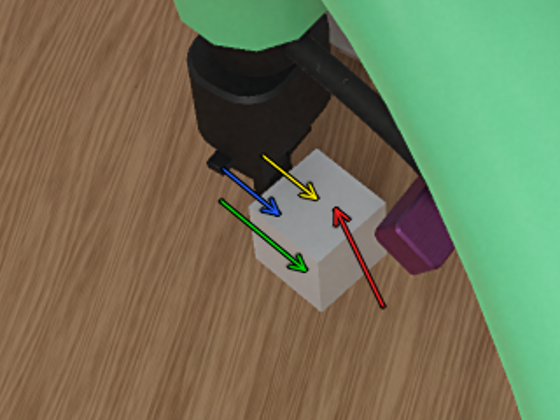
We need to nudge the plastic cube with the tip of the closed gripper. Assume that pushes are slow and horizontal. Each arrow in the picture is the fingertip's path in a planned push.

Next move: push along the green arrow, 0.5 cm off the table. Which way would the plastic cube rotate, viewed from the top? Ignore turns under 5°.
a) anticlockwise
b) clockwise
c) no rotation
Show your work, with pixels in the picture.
The push goes from (221, 201) to (304, 269).
In the picture, it goes mostly right.
The center of mass is at (319, 230). Projected to the push's height, it's at (320, 251).
The push's line passes below the center of mass.
Pushing right, below the center of mass, turns it counterclockwise.
Answer: a
